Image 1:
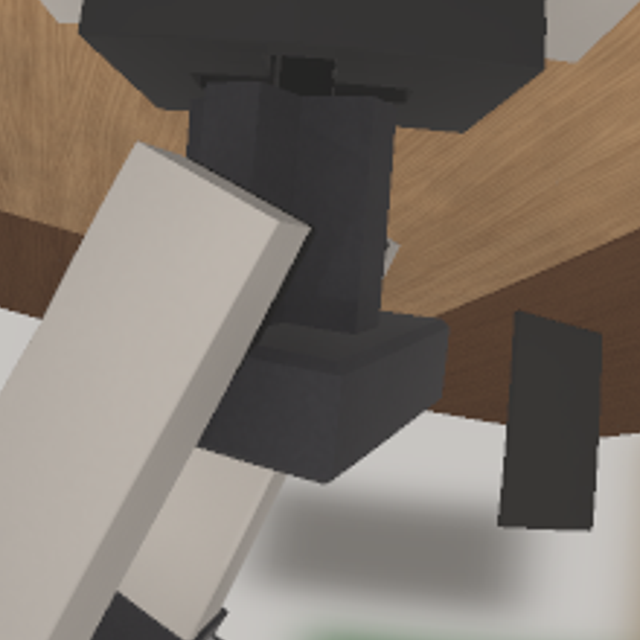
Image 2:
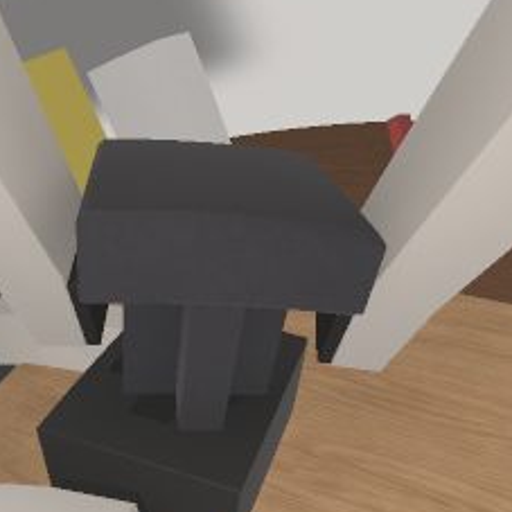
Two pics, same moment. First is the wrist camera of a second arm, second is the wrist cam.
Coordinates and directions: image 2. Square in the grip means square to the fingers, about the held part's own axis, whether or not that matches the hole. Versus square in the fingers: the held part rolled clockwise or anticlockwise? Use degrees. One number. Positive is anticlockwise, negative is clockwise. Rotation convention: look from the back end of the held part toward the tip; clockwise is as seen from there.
10
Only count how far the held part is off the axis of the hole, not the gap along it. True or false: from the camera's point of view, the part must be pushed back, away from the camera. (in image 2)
True
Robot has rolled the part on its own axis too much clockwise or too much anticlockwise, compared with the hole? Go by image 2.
anticlockwise
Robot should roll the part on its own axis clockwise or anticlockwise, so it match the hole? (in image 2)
clockwise
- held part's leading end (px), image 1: [290, 101]
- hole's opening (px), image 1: [301, 87]
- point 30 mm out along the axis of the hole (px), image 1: [279, 363]
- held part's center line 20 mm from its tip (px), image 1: [275, 276]
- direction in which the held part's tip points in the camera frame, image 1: [0.08, -1.00, -0.04]
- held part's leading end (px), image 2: [194, 380]
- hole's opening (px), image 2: [177, 375]
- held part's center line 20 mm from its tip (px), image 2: [207, 275]
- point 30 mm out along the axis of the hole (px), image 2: [181, 208]
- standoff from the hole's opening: 1 mm
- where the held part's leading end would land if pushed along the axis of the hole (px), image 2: [193, 384]
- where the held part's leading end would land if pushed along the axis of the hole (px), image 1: [290, 94]
